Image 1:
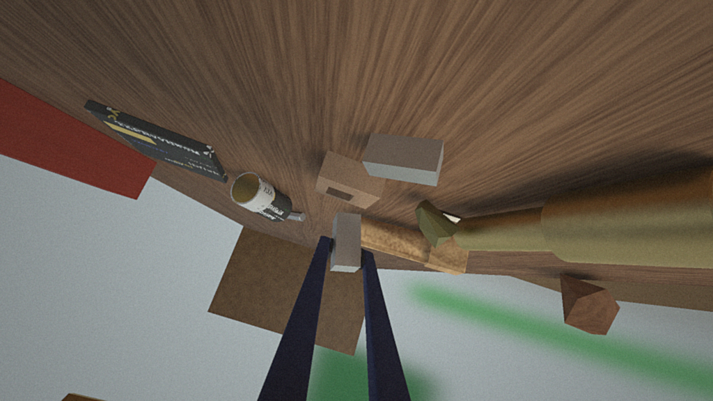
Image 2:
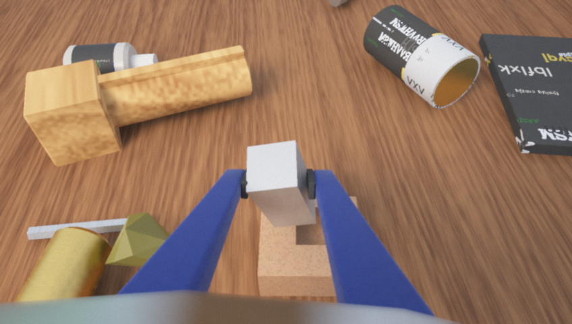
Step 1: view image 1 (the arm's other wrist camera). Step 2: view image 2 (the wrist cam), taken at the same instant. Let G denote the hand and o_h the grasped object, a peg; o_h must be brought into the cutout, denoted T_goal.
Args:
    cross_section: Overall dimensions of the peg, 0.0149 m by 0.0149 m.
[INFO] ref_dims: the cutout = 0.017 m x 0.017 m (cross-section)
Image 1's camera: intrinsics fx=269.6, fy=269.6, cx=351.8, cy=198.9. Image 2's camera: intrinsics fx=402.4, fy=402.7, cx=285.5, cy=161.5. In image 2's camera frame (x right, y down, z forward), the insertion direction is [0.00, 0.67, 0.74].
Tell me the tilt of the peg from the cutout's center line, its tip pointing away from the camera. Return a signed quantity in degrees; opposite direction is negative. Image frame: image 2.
15

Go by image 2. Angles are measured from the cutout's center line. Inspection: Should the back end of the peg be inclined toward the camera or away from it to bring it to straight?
The back end should be inclined 15° away from the camera.

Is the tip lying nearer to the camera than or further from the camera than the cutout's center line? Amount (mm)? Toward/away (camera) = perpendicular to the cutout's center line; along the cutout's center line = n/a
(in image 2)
1 mm nearer

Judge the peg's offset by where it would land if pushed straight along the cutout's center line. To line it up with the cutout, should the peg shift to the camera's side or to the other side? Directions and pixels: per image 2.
the other side

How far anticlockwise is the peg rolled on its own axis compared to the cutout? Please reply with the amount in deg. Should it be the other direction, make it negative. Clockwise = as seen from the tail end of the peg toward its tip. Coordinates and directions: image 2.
0

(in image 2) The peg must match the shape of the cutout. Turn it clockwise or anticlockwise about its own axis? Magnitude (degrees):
0 deg

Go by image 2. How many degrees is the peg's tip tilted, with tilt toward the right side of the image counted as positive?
12°

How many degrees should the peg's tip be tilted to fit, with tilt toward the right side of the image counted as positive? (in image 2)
-12°

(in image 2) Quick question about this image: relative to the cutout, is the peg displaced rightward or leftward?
It's displaced leftward.

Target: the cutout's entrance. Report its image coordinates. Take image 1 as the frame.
(339, 194)

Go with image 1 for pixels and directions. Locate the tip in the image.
(346, 217)

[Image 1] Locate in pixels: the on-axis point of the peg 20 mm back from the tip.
(345, 248)

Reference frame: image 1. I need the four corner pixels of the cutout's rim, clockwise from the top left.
(328, 186), (354, 195), (349, 201), (325, 192)

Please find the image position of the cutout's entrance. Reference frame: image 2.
(317, 225)

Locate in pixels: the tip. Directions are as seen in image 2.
(294, 205)

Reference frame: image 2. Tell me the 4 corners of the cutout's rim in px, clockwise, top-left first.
(295, 207), (338, 207), (341, 245), (295, 244)

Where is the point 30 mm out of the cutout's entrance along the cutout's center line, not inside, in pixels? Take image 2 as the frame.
(322, 175)

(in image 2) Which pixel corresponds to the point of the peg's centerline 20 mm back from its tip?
(281, 183)

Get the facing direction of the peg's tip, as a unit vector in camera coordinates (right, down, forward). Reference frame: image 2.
[0.23, 0.45, 0.86]

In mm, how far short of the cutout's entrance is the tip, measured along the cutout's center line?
13 mm

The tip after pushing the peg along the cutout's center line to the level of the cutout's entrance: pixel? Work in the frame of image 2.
(294, 225)

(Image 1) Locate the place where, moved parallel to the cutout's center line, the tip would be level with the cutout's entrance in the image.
(352, 198)
